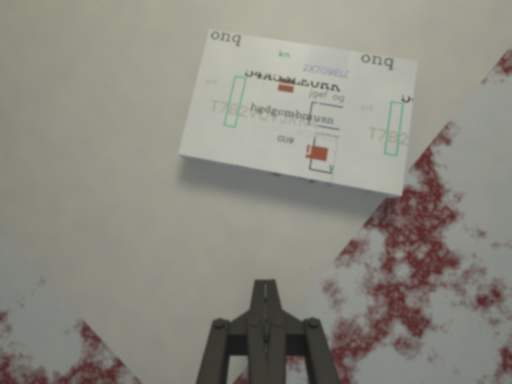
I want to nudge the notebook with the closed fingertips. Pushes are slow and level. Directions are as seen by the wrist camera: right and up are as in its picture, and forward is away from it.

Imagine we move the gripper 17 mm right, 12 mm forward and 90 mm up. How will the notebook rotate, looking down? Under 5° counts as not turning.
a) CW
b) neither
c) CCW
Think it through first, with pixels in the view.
The push goes from (265, 288) to (290, 136).
In the view, it goes mostly up.
The center of mass is at (297, 111).
The push's line passes through the center of mass.
Pushing up, through the center of mass, slides it with almost no turn.
Answer: b

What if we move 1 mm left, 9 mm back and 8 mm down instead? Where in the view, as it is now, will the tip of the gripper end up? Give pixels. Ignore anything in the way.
(263, 310)
